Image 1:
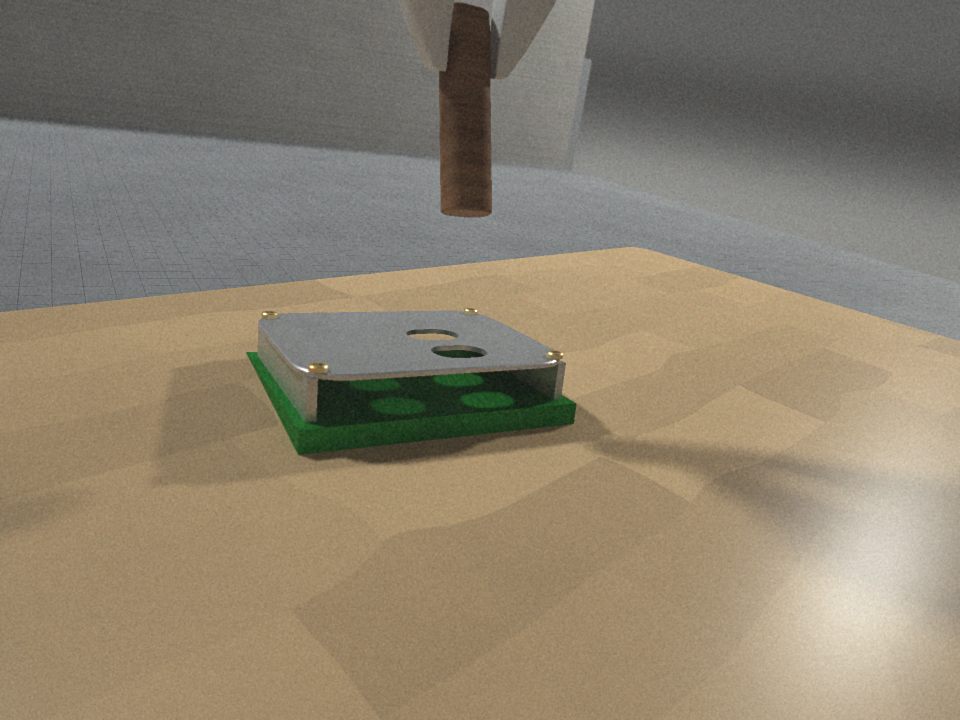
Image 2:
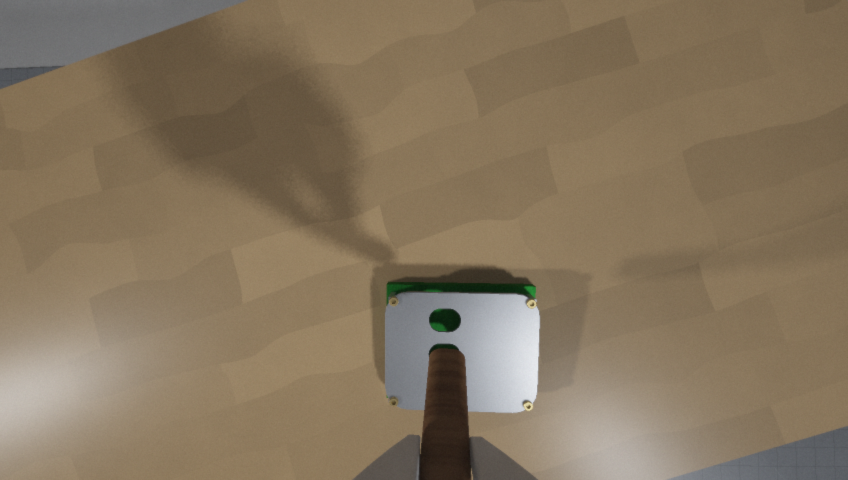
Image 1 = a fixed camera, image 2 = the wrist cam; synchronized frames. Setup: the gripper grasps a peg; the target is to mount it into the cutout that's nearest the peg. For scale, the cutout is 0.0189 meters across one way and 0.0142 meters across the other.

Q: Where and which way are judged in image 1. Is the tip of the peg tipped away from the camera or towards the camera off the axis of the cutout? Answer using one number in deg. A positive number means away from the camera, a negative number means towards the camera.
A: -16

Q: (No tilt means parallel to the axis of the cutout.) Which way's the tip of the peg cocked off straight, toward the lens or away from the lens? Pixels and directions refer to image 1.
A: Toward

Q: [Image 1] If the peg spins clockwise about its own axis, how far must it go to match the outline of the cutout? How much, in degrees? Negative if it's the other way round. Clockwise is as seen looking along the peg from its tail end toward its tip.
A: 0

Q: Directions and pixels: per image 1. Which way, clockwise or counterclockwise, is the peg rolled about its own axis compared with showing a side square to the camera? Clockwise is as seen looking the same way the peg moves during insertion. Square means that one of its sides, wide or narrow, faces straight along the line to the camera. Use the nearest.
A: Counterclockwise

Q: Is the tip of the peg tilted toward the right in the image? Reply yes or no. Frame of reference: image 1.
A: yes

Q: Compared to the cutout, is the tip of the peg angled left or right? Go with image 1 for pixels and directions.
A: Right.

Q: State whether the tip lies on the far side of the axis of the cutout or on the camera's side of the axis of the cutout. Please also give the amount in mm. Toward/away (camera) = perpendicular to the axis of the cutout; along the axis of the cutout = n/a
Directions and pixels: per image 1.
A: 3 mm to the far side
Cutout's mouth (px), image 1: (459, 351)
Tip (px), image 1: (466, 213)
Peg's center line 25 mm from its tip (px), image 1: (465, 133)
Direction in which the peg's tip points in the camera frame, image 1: [0.01, 1.00, 0.00]
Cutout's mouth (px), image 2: (444, 320)
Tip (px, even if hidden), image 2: (447, 358)
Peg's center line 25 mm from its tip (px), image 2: (446, 403)
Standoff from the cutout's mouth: 44 mm
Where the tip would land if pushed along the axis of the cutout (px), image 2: (445, 326)
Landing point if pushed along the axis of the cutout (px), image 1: (454, 348)
